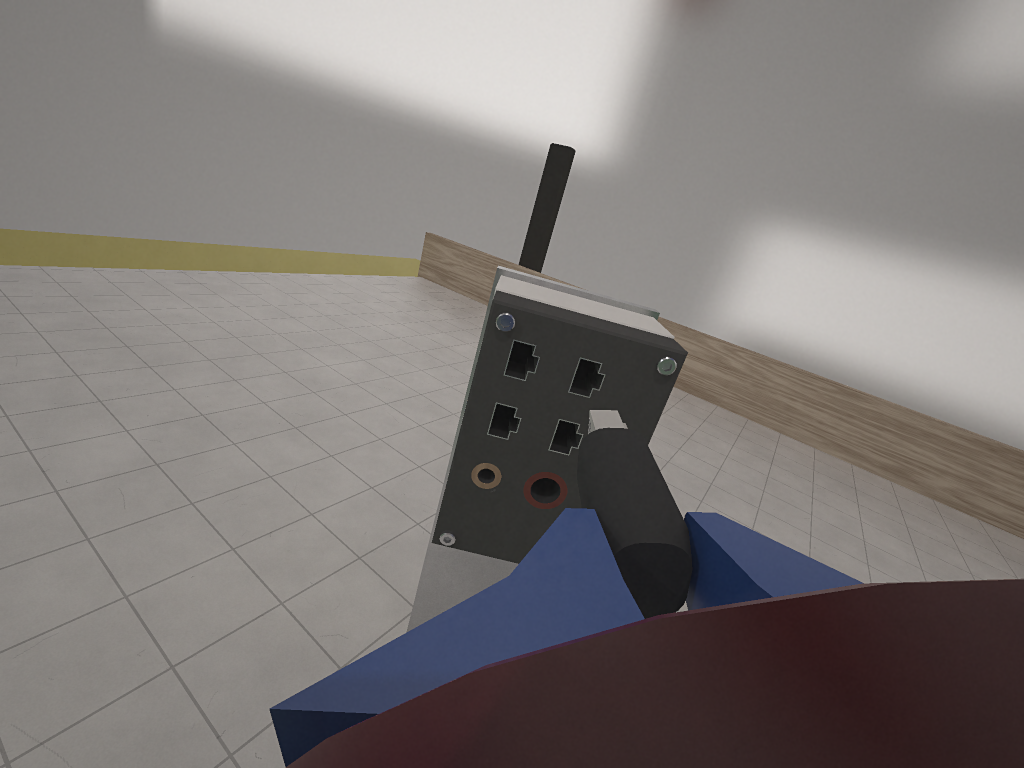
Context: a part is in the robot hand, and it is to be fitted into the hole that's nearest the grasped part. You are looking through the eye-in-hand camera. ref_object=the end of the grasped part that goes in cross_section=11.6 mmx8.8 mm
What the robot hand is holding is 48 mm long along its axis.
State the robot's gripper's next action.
Turn the part 14.5° clockwise, as seen from its tail end. Then push it straight in.
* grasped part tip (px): (601, 431)
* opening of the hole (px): (584, 378)
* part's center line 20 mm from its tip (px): (615, 476)
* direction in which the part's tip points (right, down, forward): [0.04, -0.37, 0.93]
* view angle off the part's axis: 28.5°
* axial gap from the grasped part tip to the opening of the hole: 3.7 cm
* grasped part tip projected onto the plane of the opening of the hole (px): (585, 377)
